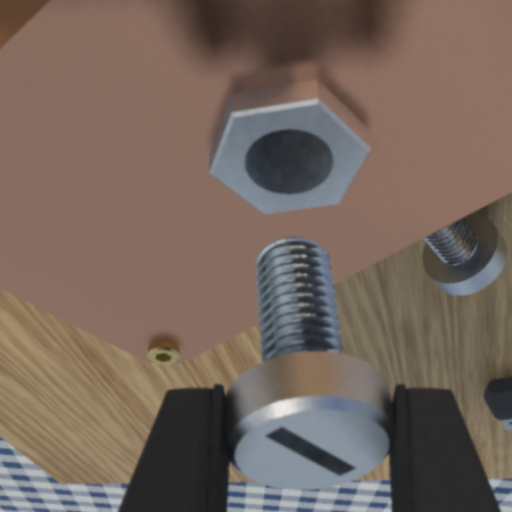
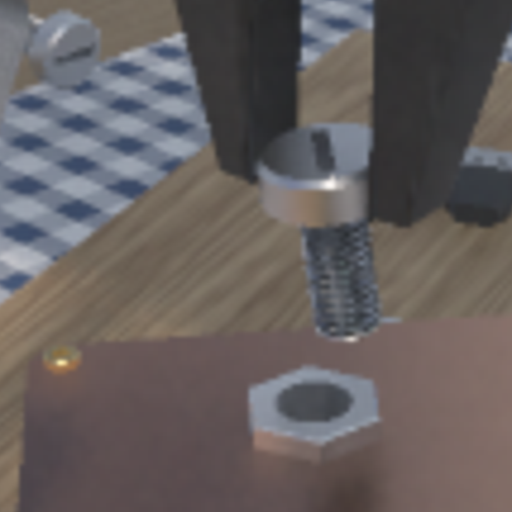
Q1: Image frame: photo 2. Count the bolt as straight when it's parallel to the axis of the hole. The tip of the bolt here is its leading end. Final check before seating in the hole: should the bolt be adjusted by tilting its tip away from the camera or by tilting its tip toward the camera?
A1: It should be adjusted by tilting its tip 2° toward the camera.

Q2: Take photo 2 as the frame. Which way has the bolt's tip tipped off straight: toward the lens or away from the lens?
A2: Away from the lens, by 2°.

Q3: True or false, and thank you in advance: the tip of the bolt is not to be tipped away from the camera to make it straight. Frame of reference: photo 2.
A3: True

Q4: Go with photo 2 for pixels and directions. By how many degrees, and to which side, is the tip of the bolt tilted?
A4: 5° to the right

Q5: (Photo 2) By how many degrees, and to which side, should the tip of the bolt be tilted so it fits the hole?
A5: 5° to the left

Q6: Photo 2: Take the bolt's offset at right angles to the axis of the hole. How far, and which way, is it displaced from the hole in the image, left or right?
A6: 5 mm right

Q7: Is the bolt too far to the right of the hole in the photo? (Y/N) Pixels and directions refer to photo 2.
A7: Y

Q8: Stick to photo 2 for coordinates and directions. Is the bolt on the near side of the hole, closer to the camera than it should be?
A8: No

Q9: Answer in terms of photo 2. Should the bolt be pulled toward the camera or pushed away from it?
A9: pulled

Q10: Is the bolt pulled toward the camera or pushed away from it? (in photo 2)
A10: pushed
